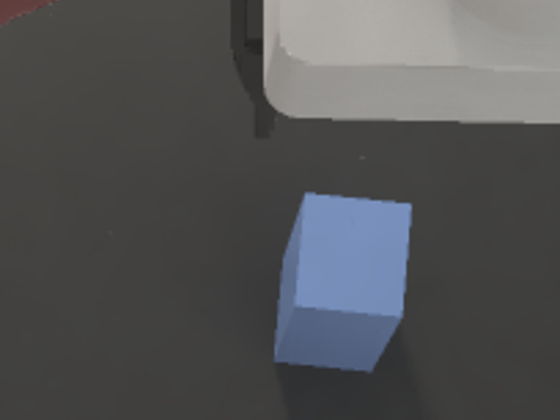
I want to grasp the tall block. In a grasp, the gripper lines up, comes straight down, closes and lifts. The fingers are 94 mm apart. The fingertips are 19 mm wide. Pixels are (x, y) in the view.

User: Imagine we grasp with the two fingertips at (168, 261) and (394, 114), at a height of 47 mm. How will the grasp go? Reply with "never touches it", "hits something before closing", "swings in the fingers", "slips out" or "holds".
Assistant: never touches it
